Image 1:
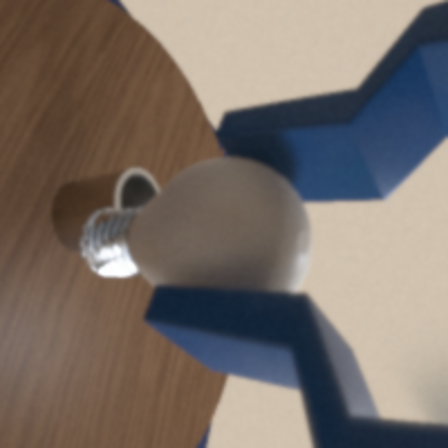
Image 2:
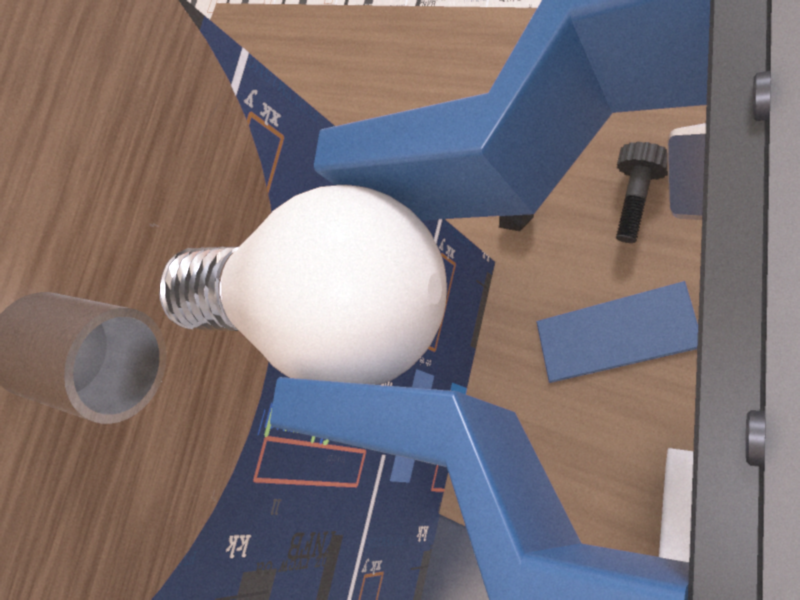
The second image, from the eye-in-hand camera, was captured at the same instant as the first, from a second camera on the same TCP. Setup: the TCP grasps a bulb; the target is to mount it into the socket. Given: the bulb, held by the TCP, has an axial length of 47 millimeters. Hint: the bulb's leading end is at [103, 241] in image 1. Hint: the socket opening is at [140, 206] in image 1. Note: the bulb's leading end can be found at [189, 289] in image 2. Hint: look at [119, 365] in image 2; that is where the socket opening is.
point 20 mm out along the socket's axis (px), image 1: [213, 194]
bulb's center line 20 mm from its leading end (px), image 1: [176, 241]
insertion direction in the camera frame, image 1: [-0.90, 0.09, 0.43]
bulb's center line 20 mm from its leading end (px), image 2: [281, 288]
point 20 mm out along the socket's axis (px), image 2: [208, 389]
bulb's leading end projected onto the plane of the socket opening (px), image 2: [185, 288]
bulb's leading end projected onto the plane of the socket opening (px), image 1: [100, 241]
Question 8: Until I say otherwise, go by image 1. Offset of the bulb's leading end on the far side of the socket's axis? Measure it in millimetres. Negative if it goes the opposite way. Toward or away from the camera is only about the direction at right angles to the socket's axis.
-16.0
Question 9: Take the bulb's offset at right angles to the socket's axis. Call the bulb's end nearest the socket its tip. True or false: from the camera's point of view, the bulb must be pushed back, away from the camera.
True
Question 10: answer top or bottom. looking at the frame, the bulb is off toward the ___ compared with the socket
bottom
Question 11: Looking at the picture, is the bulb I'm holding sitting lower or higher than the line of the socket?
lower
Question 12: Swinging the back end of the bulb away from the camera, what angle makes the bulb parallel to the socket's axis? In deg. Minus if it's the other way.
4
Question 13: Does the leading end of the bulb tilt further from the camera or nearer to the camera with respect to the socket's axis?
further
